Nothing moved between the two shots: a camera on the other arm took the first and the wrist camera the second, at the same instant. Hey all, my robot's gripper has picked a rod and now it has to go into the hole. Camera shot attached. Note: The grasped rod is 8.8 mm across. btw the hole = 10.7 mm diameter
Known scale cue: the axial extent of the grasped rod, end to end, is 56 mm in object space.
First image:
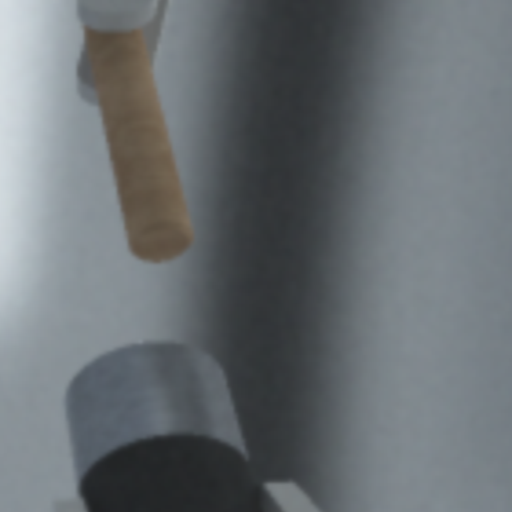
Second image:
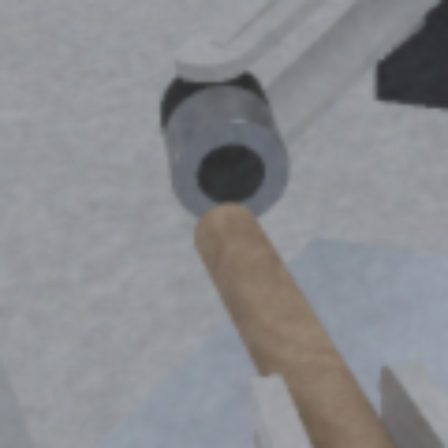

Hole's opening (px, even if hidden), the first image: (143, 393)
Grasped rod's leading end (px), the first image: (162, 246)
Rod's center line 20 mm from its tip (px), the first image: (137, 139)
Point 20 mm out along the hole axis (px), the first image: (118, 275)
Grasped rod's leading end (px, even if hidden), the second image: (224, 230)
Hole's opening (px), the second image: (230, 174)
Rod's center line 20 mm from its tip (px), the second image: (271, 314)
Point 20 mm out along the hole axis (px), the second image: (248, 239)
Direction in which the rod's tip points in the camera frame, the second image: [-0.15, -0.49, 0.86]
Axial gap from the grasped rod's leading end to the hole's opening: 29.2 mm
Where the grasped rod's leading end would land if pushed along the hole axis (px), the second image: (200, 135)
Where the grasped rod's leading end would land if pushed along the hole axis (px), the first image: (205, 411)
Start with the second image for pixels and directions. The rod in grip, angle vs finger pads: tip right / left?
Left
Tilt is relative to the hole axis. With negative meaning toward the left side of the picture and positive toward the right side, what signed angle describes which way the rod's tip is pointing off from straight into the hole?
-9°
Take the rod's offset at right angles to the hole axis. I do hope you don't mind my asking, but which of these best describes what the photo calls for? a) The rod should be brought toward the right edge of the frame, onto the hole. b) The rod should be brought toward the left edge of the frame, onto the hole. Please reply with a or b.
a
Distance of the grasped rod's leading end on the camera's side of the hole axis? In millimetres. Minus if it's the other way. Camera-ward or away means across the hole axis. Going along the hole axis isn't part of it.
8.0
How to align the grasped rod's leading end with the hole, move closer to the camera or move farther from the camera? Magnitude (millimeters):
8.0 mm farther
